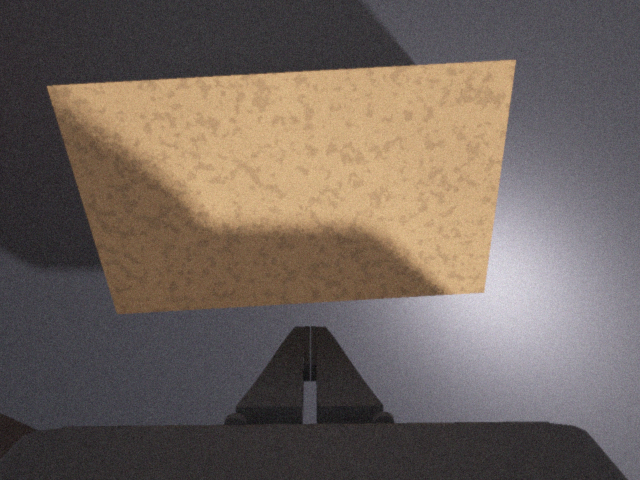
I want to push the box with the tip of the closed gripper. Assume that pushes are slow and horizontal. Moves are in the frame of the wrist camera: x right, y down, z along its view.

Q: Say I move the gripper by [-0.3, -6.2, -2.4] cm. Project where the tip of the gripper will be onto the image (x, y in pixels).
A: [297, 153]

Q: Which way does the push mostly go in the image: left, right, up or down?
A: up

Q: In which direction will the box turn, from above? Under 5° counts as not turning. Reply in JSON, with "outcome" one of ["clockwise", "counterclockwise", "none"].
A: {"outcome": "none"}
